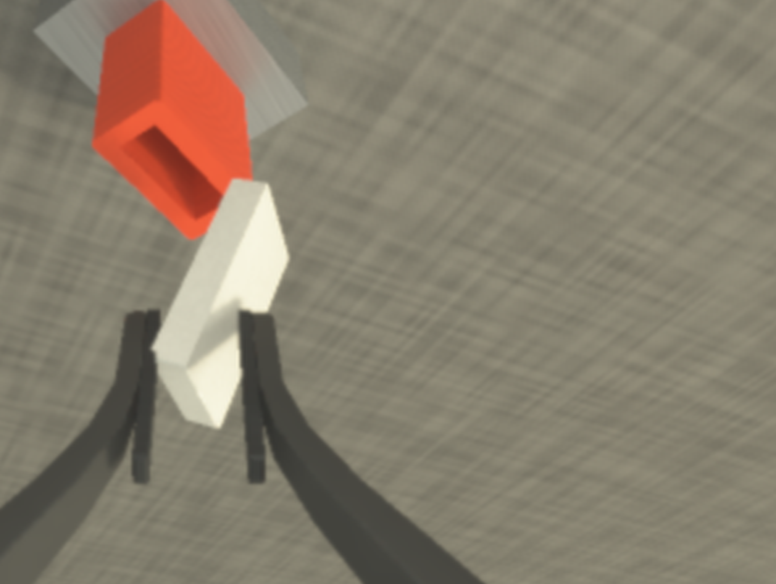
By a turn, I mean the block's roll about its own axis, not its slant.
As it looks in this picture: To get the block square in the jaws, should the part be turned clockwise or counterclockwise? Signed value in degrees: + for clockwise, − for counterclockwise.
16

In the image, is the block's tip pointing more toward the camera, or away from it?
Away

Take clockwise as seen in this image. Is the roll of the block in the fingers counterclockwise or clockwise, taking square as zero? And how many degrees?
16° counterclockwise
